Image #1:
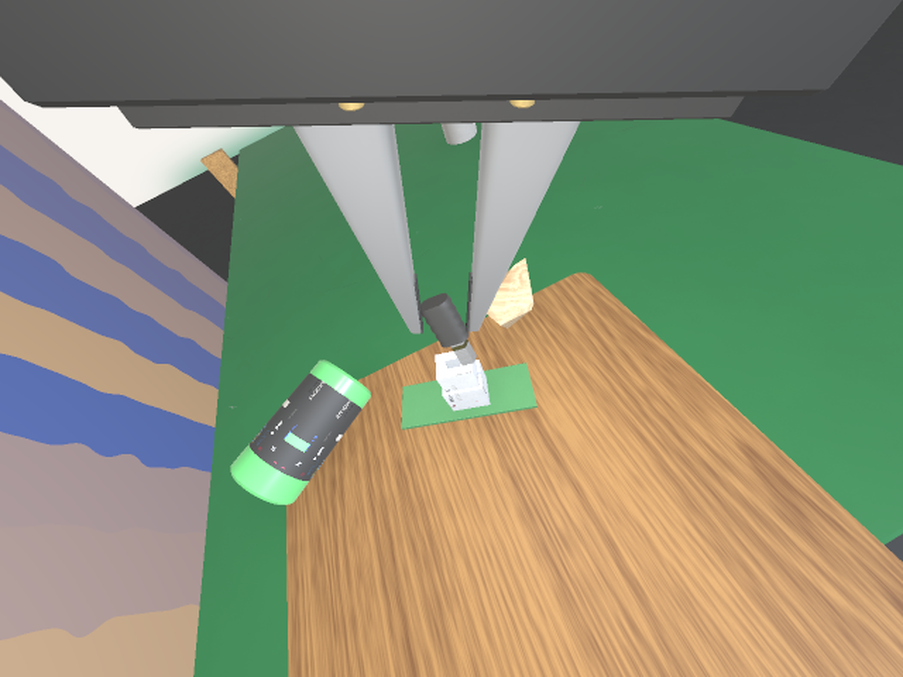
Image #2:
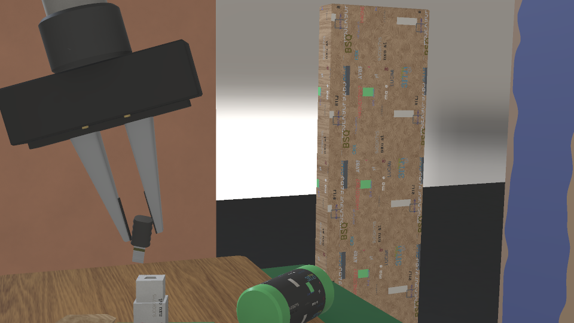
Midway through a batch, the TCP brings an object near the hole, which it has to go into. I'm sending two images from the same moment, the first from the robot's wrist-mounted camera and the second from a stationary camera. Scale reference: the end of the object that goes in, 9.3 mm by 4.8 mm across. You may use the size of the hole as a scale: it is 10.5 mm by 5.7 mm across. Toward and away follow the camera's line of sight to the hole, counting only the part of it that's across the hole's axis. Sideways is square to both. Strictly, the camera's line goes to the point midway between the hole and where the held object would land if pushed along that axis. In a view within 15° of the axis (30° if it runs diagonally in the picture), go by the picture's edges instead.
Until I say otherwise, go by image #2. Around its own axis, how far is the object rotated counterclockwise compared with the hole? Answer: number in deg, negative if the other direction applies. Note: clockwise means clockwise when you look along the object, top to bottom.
-3

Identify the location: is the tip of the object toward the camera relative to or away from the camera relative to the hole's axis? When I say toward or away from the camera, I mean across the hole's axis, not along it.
away

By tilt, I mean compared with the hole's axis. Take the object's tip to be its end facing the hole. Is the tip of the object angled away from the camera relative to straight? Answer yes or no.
yes

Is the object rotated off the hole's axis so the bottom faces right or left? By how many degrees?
left, 7 deg
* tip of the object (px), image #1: (468, 361)
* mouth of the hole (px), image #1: (453, 363)
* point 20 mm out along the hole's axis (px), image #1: (443, 345)
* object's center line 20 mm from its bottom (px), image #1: (452, 333)
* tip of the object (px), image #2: (138, 261)
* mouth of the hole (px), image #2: (150, 277)
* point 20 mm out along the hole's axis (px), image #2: (150, 253)
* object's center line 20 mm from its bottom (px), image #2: (140, 240)
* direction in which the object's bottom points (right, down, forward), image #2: [-0.19, 0.90, 0.40]
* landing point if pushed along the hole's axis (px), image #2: (138, 274)
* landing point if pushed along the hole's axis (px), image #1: (473, 371)
